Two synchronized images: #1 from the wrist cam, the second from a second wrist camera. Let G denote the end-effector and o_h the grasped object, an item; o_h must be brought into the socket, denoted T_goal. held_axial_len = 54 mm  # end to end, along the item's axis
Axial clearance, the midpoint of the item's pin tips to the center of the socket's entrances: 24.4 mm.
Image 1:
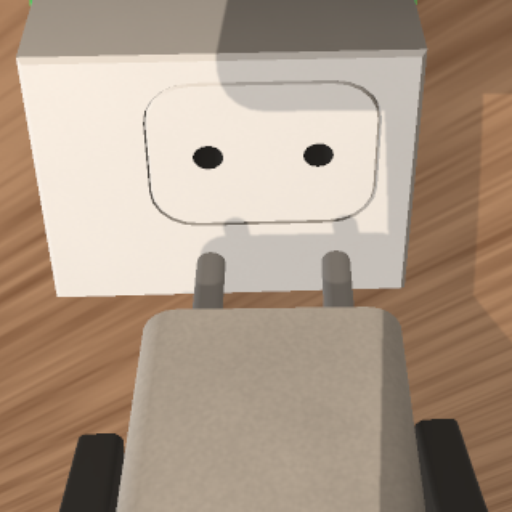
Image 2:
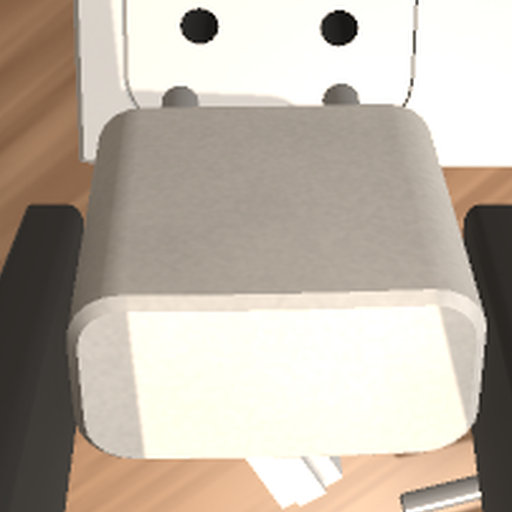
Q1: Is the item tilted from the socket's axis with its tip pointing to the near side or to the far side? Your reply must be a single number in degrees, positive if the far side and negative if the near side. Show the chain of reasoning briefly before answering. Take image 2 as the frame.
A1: If it were straight, the item would be seen about 23° from end-on
It's seen about 27° from end-on
Its rear end leans 27 - 23 = 4° to the far side, so its tip points to the near side
Final answer: -4

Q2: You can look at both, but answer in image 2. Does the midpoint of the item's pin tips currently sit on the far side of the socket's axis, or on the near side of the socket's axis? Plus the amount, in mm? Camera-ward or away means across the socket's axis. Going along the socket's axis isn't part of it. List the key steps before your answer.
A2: Image 2: tip at x=260, y=99, socket at x=269, y=27
Image 1: tip at x=273, y=259, socket at x=263, y=156
Let g be the gap along the axis, d the offset away from image 2's camera, and s the offset to the right in image 2
s ≈ -1.0 mm
In image 2 it looks 8.6 mm out along the axis: 0.34 g + 0.94 d + 0.01 s = 8.6
In image 1 it looks 15.8 mm out along the axis: 0.66 g - 0.75 d - 0.01 s = 15.8
Solving: g = 24.3 mm, d = 0.4 mm
Final answer: 0.4 mm to the far side

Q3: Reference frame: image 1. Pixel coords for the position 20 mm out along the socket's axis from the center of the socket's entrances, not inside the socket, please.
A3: x=266, y=241

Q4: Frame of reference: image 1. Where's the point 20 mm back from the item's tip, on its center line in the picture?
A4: x=272, y=360

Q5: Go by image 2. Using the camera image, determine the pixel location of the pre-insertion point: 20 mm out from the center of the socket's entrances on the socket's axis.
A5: x=269, y=82

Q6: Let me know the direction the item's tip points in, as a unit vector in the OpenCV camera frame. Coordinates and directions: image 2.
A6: [-0.04, -0.35, 0.94]

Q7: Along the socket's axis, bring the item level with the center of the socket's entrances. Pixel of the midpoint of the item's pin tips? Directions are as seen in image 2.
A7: x=261, y=29

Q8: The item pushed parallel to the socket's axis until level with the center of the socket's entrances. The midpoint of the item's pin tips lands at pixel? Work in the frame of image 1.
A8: x=269, y=154

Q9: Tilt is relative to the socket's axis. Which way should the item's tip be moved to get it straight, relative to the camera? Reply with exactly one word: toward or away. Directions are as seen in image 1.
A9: toward
